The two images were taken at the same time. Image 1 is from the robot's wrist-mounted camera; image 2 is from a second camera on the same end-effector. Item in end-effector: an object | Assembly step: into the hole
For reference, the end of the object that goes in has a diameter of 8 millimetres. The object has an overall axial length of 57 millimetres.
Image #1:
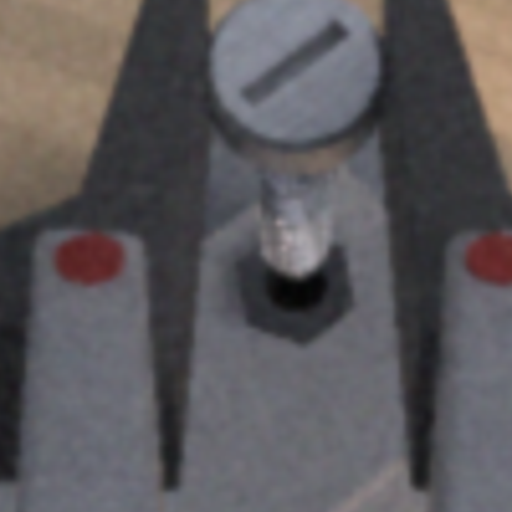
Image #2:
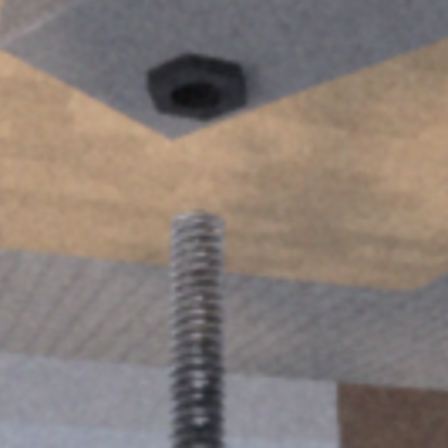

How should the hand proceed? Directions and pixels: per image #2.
It's lined up and straight, so guide it straight in.
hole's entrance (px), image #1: [295, 283]
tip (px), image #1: [295, 243]
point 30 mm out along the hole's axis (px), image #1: [296, 221]
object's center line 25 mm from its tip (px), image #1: [295, 179]
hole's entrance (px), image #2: [197, 96]
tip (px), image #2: [197, 220]
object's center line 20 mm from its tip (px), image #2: [197, 356]
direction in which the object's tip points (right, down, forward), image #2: [0.00, -0.94, 0.33]
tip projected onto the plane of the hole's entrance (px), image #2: [198, 96]
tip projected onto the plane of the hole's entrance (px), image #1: [294, 283]

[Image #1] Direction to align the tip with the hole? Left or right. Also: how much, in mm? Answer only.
0.1 mm right
